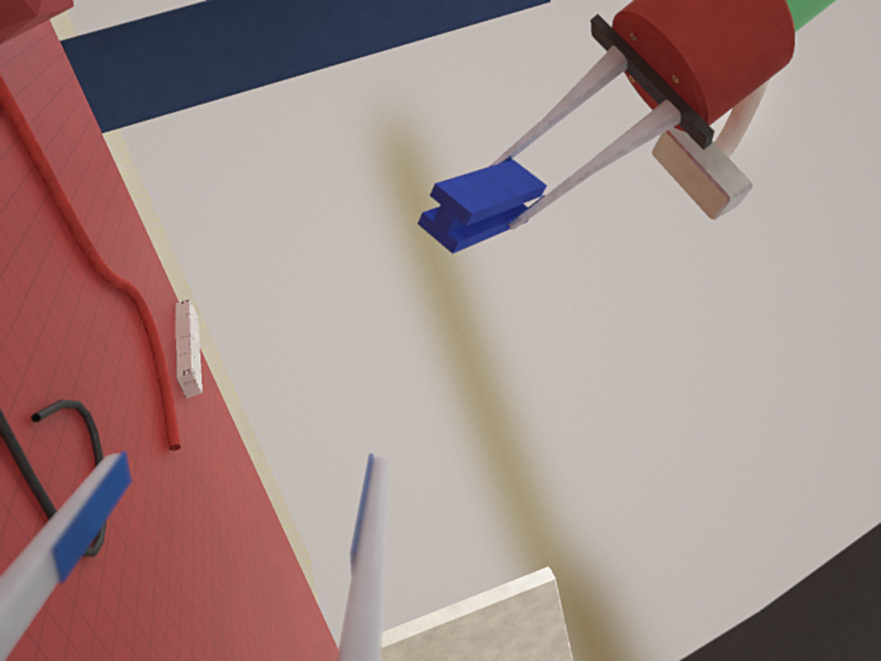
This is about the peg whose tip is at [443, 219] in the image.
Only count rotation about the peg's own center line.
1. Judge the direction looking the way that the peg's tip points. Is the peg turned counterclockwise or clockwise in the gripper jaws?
Clockwise
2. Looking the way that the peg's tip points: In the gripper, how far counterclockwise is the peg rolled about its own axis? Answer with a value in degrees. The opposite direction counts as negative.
-8
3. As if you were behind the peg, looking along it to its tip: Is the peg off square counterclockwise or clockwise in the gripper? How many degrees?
Clockwise, 8°
